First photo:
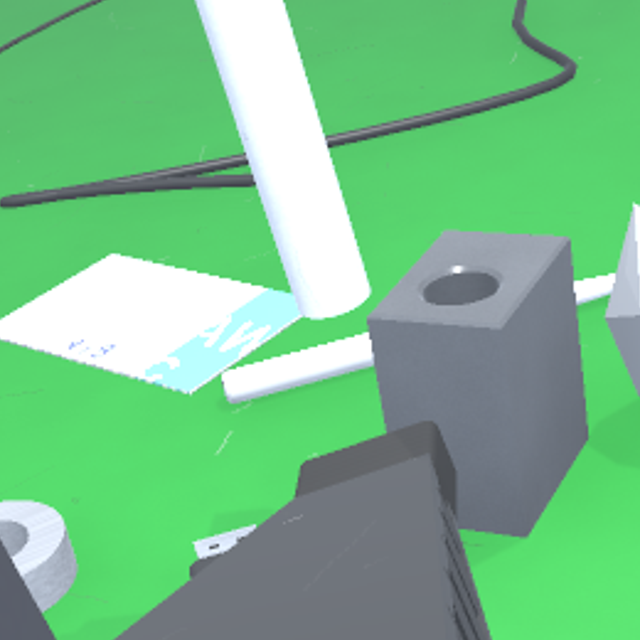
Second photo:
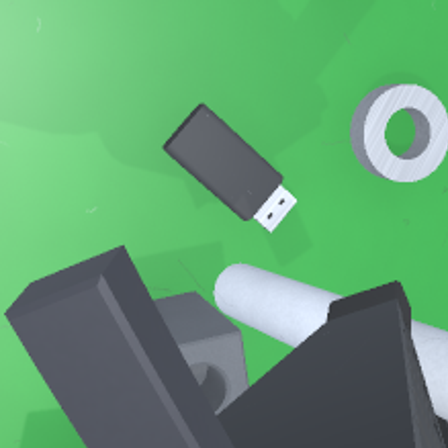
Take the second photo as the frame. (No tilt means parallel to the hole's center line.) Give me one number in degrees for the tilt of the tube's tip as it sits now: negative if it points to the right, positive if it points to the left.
+6°

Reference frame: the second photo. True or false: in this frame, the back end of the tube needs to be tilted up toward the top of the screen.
False

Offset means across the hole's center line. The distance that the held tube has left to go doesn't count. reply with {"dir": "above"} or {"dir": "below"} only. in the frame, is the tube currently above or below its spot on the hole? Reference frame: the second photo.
{"dir": "above"}

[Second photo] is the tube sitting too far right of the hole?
yes

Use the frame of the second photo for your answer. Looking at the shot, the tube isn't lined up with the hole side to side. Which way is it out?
Right
